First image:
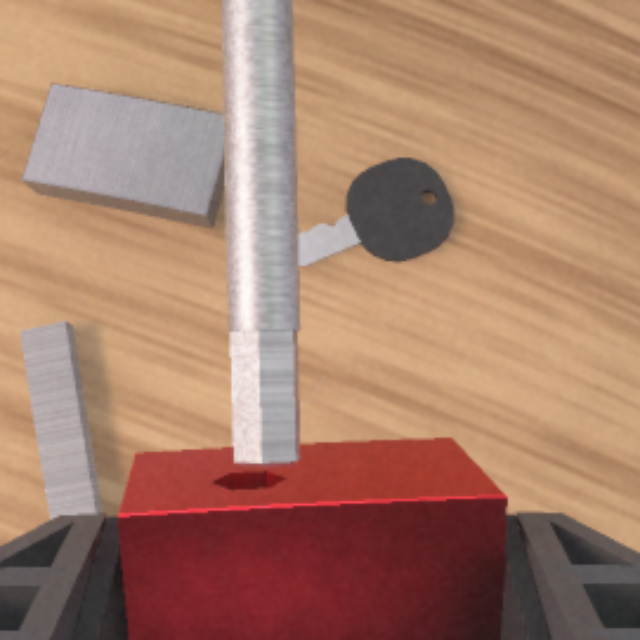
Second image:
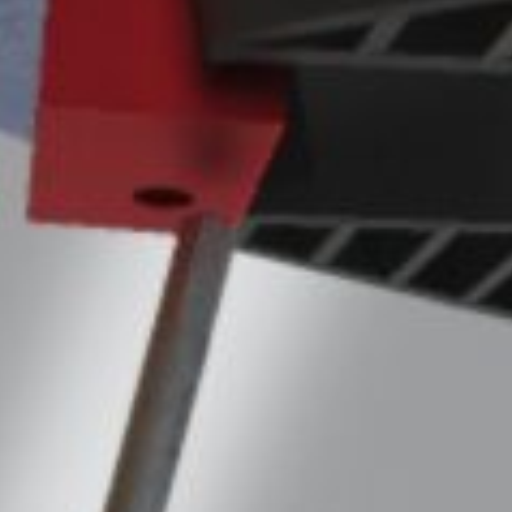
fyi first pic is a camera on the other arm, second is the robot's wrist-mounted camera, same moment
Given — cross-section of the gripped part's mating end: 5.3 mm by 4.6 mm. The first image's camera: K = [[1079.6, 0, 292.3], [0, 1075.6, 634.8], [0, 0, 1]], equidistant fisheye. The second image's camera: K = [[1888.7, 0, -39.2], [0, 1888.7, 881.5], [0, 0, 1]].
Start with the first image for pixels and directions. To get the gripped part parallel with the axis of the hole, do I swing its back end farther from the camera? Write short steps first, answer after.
If it were straight, the gripped part would be seen about 76° from end-on
It's seen about 85° from end-on
Its back end leans 85 - 76 = 9° farther from the camera, so its tip points closer to the camera
So: no

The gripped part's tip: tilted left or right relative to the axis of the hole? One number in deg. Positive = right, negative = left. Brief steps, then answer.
Tip at (267, 464)
30 mm back along its center line: (258, 73)
If it were straight, that would be at (251, 59)
The difference has a component of 7.6 px right
At about 13.89 px/mm, that's 7.6 / 13.89 = 0.5 mm
Its back end leans asin(0.5 / 30) = 1° that way, so its tip points left
So: -1

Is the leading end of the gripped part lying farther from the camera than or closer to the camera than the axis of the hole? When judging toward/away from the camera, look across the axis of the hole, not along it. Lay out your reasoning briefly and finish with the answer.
The first image: tip at (267, 464), hole at (248, 480)
The second image: tip at (211, 223), hole at (163, 198)
Let g be the gap along the axis, d the offset away from the first image's camera, and s the offset to the right in the first image
s ≈ 1.5 mm
In the first image it looks 1.1 mm out along the axis: 0.97 g + 0.26 d = 1.1
In the second image it looks 4.4 mm across the axis (right is positive): -0.99 d + 0.11 s = 4.4
Solving: g = 2.3 mm, d = -4.3 mm
So: closer

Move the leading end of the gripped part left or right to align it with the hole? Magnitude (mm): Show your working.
Tip at (267, 464), hole at (248, 480)
Gap along the axis ≈ 2.3 mm
Pushed straight in, it lands at (268, 494)
Its miss has a component of 19.3 px right
Scale that way ≈ 12.97 px/mm
Offset = 19.3 / 12.97 = 1.5 mm
So: left, 1.5 mm

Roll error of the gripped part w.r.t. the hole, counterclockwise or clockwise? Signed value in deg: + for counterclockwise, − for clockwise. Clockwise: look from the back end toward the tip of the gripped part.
19

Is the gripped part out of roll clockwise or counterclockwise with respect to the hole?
counterclockwise
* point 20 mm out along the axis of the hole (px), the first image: (237, 226)
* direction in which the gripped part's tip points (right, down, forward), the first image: [0.02, 0.97, 0.24]
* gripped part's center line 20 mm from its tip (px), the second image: (152, 444)
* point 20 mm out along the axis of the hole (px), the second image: (142, 425)
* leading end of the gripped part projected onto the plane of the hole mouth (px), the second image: (213, 197)

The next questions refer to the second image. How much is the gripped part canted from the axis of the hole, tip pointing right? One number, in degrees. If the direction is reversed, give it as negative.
10

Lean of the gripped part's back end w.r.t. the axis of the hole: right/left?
left

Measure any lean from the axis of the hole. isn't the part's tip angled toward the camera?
no

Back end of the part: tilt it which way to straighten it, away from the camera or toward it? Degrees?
Away from the camera, 2°
